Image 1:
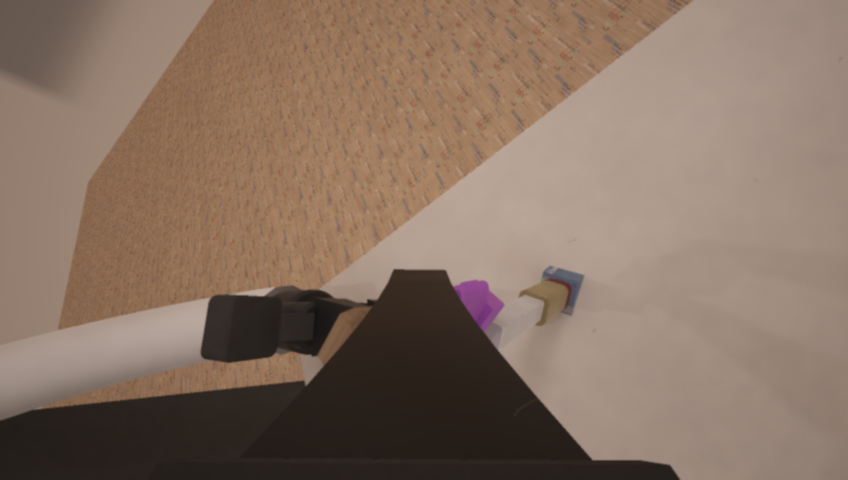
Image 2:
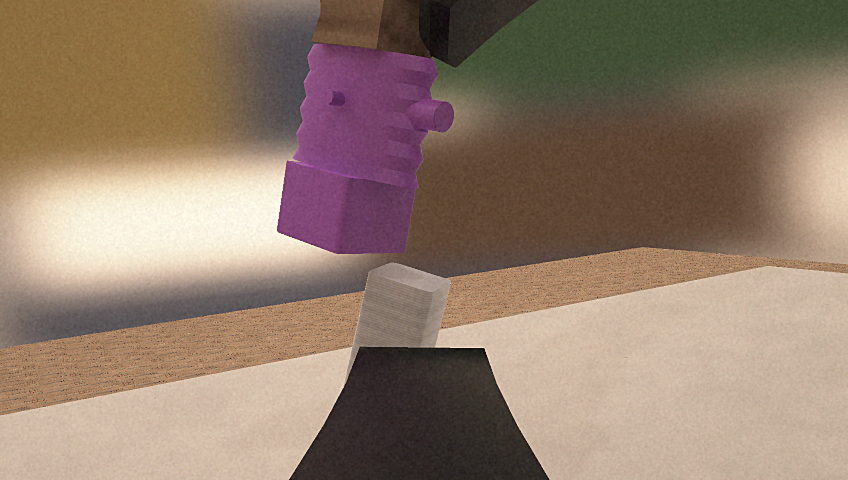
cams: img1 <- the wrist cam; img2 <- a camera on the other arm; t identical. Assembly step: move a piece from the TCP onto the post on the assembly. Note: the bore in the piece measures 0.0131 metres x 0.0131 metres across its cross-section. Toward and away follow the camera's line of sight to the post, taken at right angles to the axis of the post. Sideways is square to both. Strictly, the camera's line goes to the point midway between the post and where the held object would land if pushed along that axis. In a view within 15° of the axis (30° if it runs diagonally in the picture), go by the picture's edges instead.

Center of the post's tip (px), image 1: [487, 334]
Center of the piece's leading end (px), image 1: [479, 305]
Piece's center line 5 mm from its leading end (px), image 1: [474, 307]
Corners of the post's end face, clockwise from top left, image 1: [478, 316], [503, 326], [497, 353], [473, 341]
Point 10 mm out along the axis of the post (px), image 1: [476, 341]
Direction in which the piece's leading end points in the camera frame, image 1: [0.58, 0.01, 0.82]
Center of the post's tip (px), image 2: [411, 276]
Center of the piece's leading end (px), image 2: [341, 242]
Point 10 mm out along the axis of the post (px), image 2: [423, 222]
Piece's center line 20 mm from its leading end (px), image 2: [359, 127]
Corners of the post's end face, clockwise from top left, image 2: [366, 272], [392, 261], [453, 280], [431, 293]
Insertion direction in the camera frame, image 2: [-0.23, 0.95, 0.21]
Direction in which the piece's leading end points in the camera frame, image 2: [-0.17, 0.97, 0.16]
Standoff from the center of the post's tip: 3.3 mm
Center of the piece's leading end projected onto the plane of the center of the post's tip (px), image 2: [337, 260]
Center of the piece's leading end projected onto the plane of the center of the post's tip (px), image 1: [483, 304]
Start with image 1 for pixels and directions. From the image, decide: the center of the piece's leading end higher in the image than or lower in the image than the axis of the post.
Higher
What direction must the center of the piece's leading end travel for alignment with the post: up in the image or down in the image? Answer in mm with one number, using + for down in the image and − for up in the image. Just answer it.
12.1
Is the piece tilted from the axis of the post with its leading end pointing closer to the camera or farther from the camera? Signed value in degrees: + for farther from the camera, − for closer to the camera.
4
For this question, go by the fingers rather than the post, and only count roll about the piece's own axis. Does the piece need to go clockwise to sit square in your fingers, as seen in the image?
No
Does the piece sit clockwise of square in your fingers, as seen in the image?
Yes
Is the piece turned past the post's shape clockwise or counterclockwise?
clockwise
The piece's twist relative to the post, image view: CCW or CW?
CW
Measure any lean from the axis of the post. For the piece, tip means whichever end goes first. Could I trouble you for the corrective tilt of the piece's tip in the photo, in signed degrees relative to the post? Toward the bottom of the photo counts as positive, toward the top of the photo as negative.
-2°
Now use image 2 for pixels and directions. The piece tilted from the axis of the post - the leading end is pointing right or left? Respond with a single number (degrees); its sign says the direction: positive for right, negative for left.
3
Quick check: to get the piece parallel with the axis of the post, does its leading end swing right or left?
Left
